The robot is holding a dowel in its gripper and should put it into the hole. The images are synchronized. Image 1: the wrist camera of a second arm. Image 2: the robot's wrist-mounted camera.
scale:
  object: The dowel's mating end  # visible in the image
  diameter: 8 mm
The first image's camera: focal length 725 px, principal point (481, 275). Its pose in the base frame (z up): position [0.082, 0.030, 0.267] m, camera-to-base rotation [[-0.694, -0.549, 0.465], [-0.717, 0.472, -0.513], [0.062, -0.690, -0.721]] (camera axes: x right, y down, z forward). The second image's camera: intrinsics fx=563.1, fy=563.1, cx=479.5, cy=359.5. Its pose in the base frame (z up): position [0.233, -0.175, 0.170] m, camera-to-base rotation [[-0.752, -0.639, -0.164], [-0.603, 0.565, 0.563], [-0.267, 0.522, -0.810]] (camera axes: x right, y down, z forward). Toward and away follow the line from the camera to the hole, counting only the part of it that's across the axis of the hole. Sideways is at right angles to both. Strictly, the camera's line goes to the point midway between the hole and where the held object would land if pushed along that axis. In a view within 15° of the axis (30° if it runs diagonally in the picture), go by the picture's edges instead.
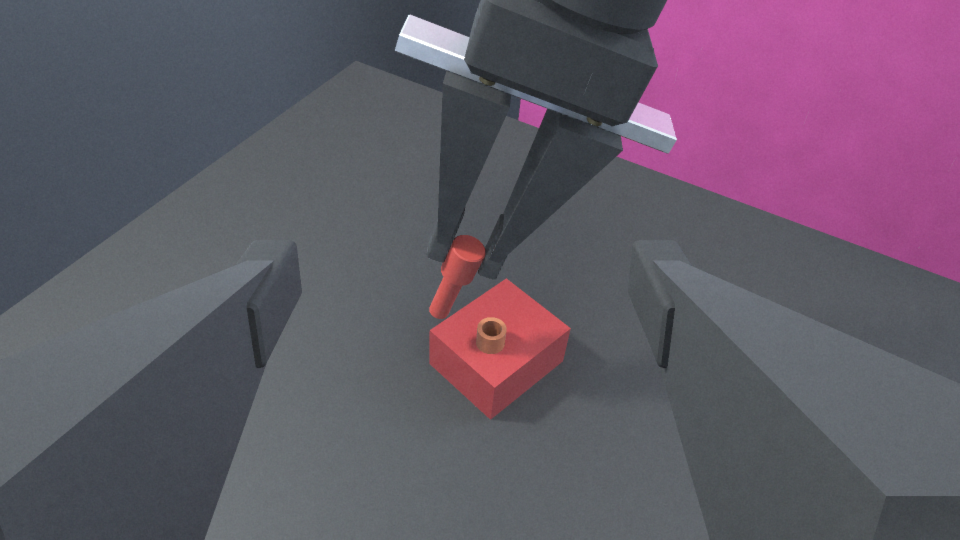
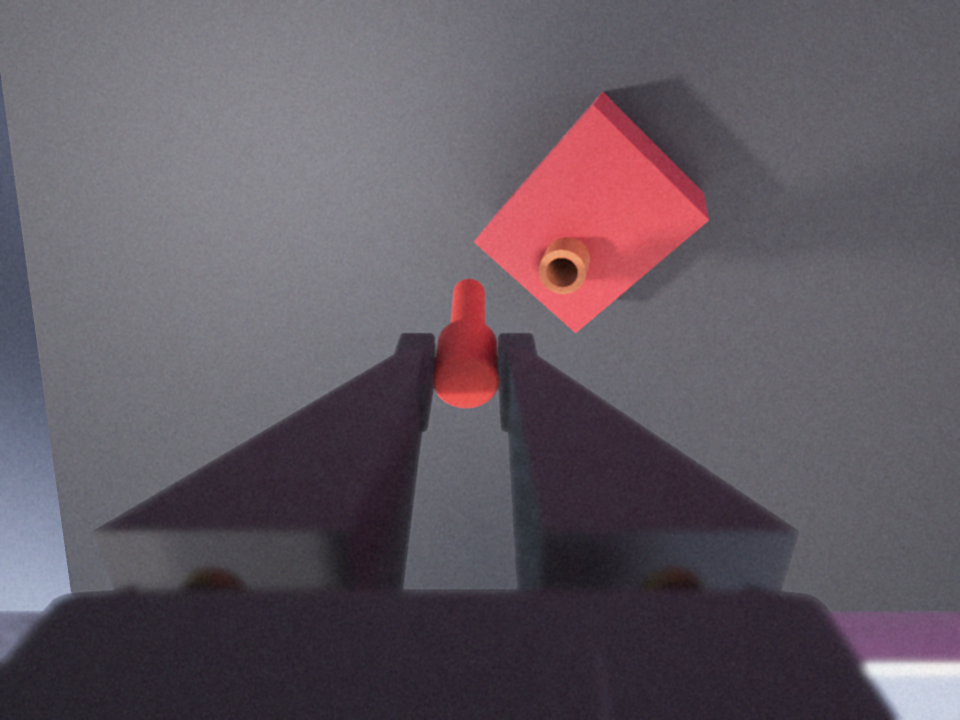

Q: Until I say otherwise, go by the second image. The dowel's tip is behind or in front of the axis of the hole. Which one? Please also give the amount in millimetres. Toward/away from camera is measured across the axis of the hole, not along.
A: Behind, 12.0 mm
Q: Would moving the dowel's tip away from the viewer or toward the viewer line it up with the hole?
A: Toward
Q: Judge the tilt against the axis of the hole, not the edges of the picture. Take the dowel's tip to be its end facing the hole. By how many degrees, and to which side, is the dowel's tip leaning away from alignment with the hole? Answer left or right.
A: 15 degrees, left
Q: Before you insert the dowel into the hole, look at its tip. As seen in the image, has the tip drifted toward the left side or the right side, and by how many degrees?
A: The left side, 15 degrees
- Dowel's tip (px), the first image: (438, 310)
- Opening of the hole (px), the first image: (491, 328)
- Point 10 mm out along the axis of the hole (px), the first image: (493, 312)
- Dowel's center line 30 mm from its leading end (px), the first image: (461, 264)
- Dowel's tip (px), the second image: (469, 292)
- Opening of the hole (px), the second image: (562, 272)
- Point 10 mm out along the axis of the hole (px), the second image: (555, 288)
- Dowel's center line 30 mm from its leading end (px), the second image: (466, 356)
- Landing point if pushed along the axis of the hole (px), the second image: (480, 275)
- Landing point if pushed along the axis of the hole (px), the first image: (438, 327)
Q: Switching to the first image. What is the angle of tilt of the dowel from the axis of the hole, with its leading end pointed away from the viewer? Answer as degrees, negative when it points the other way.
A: +2
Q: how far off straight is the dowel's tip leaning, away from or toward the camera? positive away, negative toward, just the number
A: +2°
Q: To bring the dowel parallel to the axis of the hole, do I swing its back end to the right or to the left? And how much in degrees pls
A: Left, 15°
